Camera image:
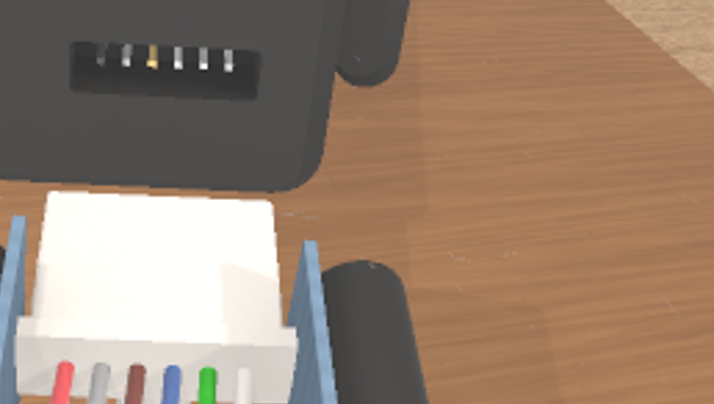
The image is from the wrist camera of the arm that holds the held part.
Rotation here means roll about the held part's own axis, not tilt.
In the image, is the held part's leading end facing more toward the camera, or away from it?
Away
